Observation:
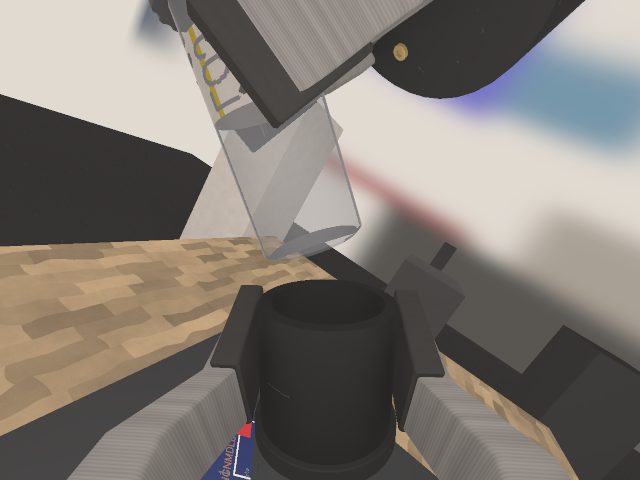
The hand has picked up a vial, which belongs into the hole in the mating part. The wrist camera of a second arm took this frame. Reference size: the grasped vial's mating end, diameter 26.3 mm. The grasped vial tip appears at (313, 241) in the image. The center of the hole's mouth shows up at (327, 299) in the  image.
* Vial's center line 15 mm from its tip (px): (294, 185)
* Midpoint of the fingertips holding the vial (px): (229, 98)
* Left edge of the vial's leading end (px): (270, 254)
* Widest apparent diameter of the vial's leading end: 91 px
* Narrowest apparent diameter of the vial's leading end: 22 px
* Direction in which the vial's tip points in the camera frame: [0.31, 0.92, 0.23]
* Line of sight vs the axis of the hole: 69°
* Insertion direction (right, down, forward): [-0.02, 0.99, 0.17]
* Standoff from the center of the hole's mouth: 14 mm
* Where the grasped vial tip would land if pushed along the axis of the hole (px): (312, 294)
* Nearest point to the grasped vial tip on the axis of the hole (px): (328, 244)
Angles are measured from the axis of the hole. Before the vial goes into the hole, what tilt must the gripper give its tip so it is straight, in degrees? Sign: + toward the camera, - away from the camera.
+5°
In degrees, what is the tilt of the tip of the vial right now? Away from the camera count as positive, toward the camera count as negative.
+5°
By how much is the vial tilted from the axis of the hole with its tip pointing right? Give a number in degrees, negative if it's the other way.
+19
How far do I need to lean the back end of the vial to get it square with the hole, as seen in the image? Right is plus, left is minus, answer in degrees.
19°
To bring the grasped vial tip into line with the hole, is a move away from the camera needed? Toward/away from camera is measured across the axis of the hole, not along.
No
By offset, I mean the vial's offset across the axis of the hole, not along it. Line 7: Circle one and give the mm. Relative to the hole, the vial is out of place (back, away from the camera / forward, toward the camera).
Back, away from the camera, 4 mm
